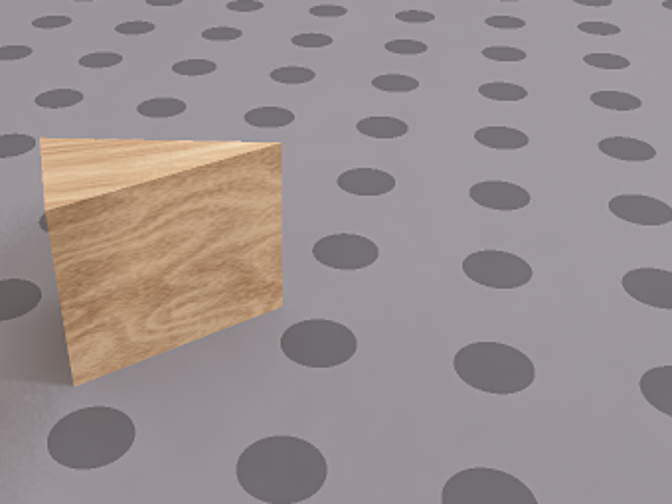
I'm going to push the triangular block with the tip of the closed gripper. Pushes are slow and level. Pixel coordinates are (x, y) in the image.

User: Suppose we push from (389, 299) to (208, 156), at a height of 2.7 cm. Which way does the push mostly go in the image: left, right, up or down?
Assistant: left

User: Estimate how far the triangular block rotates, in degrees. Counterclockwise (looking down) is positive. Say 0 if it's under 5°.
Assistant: 52
